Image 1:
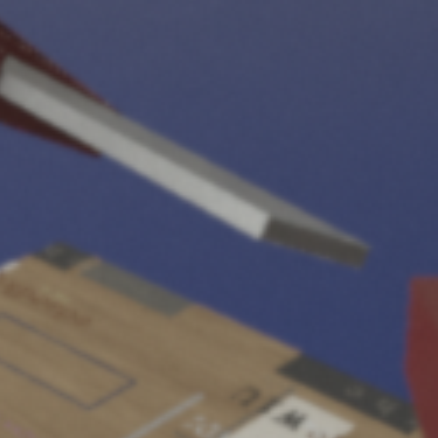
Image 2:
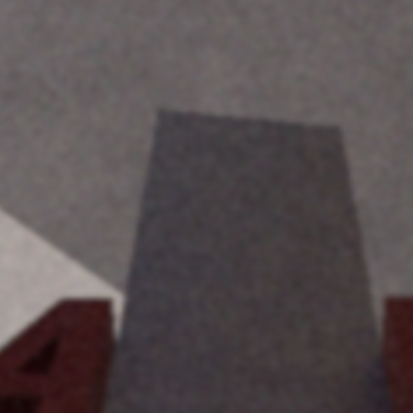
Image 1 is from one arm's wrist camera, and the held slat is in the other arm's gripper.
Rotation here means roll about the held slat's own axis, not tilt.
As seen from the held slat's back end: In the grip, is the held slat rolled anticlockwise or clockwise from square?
Clockwise
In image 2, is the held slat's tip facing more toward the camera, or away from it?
Away
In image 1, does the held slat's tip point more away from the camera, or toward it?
Toward
